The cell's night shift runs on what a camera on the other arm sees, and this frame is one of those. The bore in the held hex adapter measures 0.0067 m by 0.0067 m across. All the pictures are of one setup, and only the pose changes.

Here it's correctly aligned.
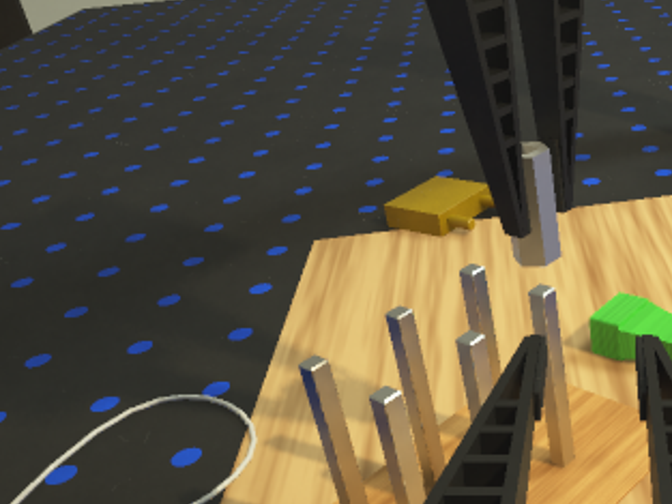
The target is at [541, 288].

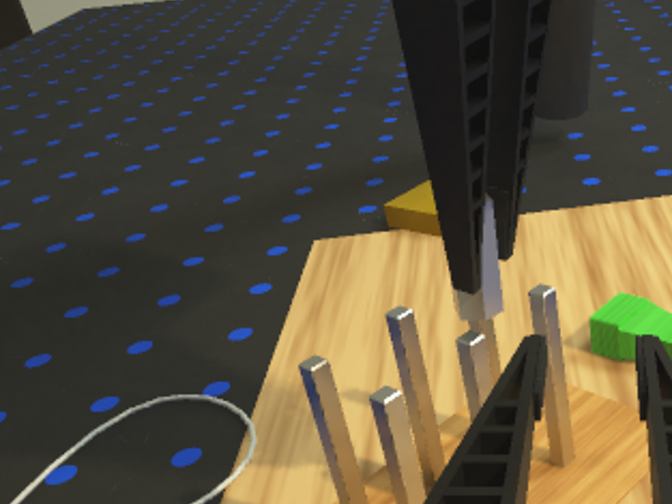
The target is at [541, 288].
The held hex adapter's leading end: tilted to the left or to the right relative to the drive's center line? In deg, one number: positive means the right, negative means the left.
-2
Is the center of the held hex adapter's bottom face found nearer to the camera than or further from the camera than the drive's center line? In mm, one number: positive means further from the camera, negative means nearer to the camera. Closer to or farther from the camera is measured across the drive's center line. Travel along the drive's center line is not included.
-15.7
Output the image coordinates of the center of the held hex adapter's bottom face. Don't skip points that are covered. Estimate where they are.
[479, 310]
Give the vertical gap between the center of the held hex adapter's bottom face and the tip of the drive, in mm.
4.0

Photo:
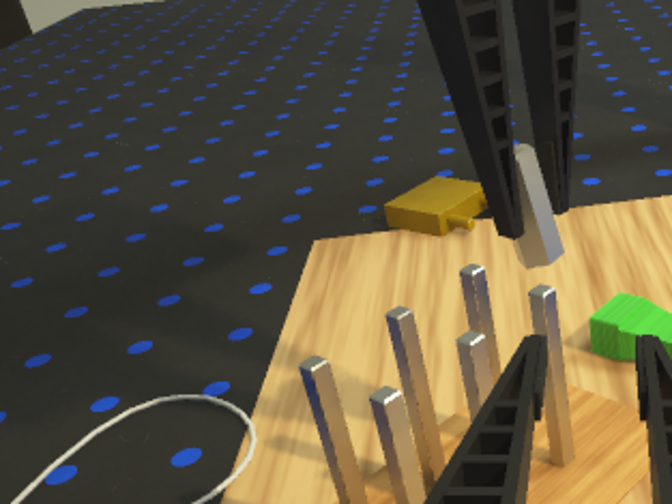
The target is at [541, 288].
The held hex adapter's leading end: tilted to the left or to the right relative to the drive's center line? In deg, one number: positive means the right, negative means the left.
9
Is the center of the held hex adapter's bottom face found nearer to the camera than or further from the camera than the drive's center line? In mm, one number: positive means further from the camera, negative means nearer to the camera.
1.4
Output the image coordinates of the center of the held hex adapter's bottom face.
[541, 257]
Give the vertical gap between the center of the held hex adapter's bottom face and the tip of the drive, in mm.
10.1
